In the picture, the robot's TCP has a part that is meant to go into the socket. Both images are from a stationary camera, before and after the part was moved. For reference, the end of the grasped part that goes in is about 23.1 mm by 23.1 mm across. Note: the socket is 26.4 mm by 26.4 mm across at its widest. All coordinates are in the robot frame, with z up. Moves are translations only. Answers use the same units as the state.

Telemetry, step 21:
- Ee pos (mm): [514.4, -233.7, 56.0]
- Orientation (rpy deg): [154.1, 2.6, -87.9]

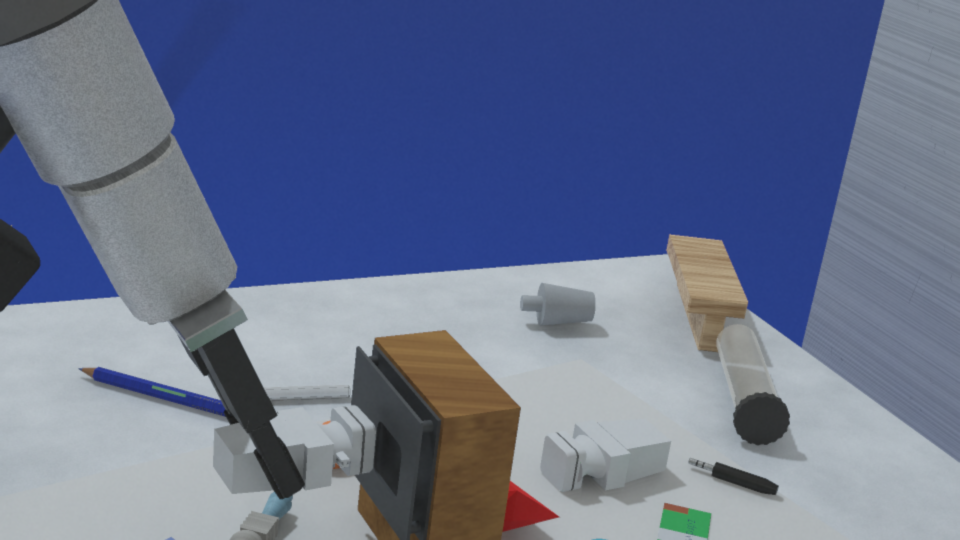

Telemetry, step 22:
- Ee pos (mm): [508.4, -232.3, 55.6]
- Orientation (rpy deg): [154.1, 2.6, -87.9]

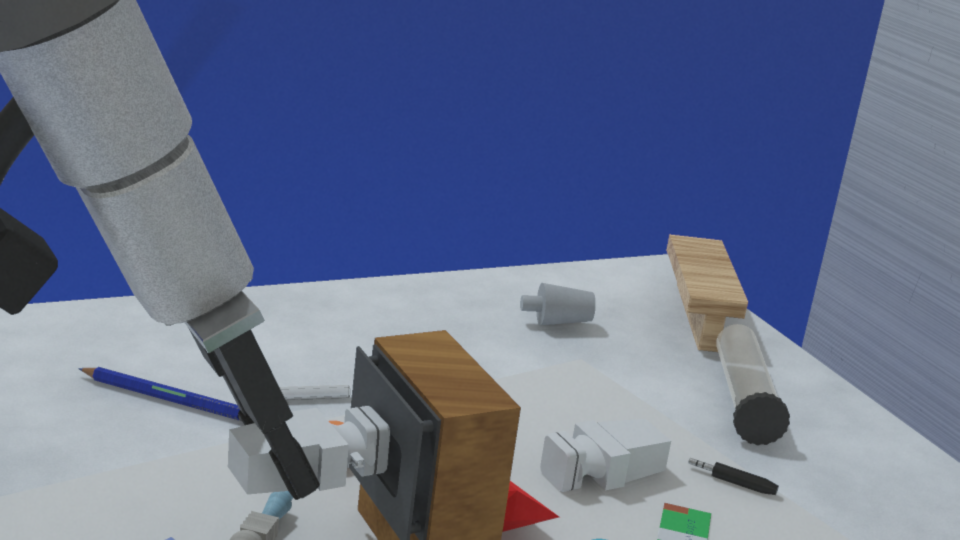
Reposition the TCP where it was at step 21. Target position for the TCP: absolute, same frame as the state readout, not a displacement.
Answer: [514.4, -233.7, 56.0]
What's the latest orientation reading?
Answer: [154.1, 2.6, -87.9]
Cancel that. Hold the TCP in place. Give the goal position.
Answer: [508.4, -232.3, 55.6]
